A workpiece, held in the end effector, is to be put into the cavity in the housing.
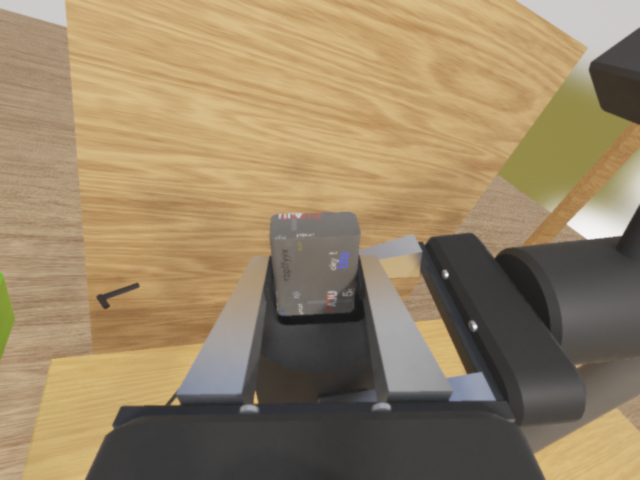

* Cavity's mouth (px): (320,301)
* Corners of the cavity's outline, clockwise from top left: (277,285), (359,282), (367,318), (275,323)
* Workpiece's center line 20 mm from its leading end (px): (314,269)
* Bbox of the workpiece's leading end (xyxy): [277, 285, 354, 316]
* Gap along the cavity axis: 0.2 mm

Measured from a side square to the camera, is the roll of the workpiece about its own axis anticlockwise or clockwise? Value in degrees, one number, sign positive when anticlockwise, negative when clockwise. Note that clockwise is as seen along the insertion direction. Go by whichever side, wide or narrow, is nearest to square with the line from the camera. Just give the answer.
3

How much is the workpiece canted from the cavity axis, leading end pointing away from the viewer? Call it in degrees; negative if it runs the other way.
0

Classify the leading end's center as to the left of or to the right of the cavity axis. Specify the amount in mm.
2.7 mm left

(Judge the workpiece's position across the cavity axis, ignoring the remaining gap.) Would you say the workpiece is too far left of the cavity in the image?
Yes

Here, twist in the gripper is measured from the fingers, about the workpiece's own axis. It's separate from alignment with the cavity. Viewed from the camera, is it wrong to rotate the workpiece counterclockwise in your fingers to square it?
Yes

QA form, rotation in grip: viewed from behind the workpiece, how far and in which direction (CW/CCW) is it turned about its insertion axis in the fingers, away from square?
3° CCW
